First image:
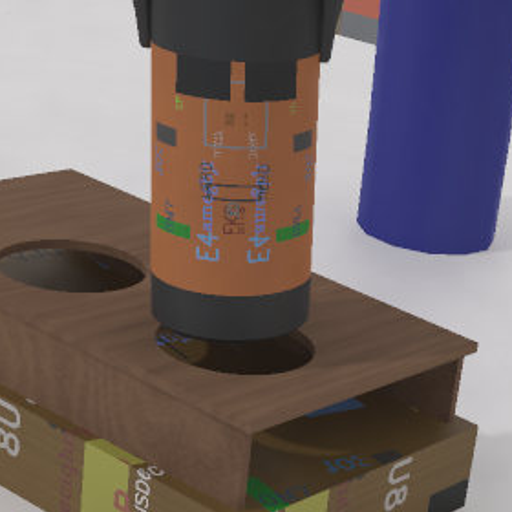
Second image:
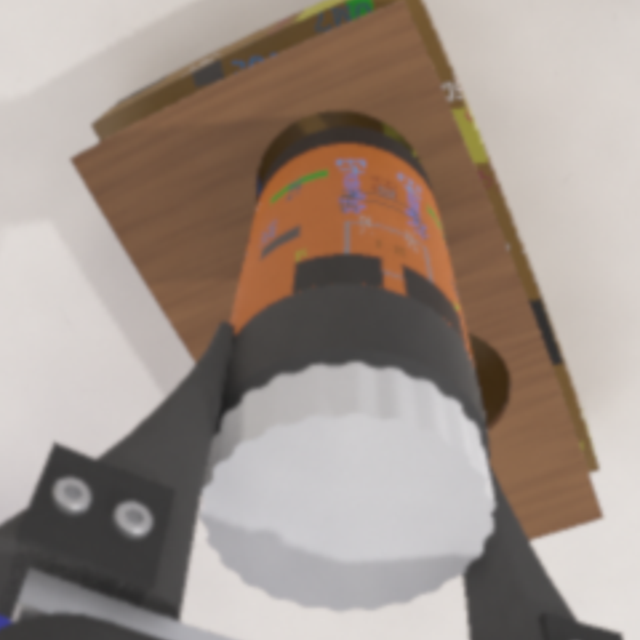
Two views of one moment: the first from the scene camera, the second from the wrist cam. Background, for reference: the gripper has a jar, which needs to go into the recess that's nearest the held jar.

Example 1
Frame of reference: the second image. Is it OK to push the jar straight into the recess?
Not yet. Swing the jar's rear end 4° to the left, pivoting on its leading end. Move the jar 2.5 mm to the left. Then slide it straight in.
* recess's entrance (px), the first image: (235, 342)
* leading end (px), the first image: (230, 316)
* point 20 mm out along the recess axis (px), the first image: (241, 284)
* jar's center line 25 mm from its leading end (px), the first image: (232, 241)
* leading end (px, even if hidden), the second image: (346, 206)
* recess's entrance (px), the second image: (340, 193)
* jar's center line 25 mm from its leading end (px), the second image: (346, 246)
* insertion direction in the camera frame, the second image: [0.06, -0.51, 0.86]
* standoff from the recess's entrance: 8.8 mm
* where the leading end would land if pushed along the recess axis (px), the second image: (348, 194)
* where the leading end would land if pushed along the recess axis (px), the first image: (227, 342)
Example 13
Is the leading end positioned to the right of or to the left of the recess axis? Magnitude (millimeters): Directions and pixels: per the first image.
left, 2.5 mm
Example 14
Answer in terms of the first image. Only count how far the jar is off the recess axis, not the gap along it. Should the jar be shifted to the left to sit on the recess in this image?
No
